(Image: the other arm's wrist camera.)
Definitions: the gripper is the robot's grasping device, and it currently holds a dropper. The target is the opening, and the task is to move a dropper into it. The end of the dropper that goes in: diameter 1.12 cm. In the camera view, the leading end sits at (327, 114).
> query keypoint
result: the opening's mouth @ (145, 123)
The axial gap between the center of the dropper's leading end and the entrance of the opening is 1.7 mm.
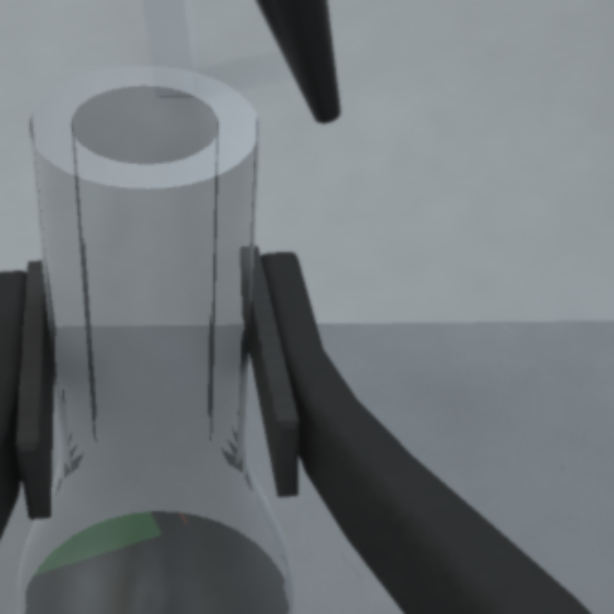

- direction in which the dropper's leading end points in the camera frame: [0.26, 0.58, 0.77]
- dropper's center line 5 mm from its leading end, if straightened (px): (332, 56)
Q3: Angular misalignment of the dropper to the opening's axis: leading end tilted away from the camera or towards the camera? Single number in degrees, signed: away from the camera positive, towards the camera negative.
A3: 8
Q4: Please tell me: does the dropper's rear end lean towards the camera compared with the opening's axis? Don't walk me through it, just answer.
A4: yes
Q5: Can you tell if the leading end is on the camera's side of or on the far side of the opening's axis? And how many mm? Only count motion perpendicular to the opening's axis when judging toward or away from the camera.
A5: camera's side, 0.2 mm
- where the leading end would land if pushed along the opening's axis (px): (325, 132)
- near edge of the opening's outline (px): (140, 164)
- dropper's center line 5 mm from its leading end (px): (312, 63)
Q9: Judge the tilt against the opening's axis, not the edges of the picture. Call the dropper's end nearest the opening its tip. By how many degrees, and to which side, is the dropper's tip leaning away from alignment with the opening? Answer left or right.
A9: 18 degrees, right
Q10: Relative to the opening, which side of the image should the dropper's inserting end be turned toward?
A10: Left
